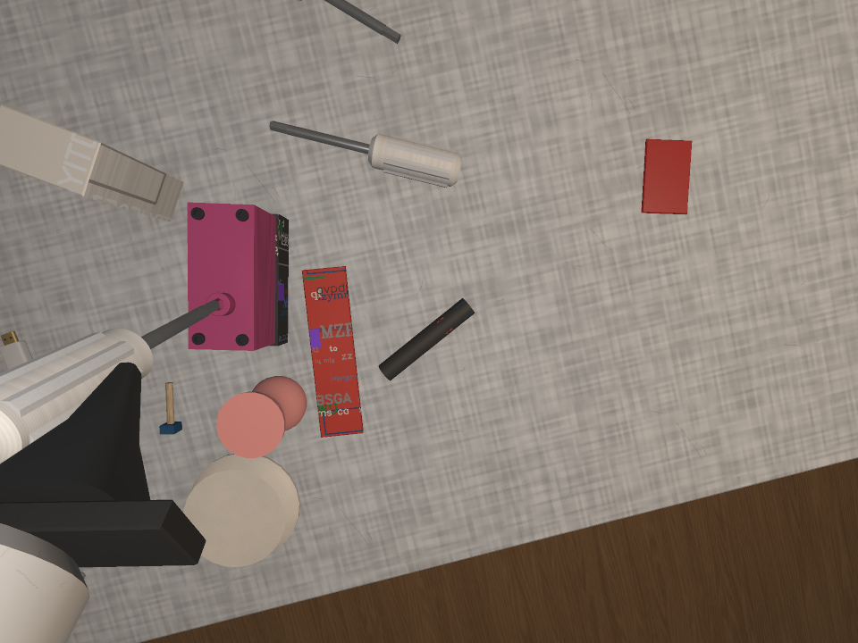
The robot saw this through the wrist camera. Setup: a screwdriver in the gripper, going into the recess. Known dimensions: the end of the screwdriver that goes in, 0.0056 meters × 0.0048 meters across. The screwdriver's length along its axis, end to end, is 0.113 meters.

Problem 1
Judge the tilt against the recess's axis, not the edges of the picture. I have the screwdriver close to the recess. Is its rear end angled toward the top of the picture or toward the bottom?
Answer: Bottom

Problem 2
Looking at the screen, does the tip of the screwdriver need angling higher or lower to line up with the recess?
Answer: Lower

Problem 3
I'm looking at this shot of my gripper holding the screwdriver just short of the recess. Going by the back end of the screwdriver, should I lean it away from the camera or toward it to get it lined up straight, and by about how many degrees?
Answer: Toward the camera, 2.4°

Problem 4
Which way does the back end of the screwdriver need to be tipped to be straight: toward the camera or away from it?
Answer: The back end needs to be tipped toward the camera.

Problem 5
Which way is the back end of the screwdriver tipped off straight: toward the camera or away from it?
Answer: The back end is tipped away from the camera.
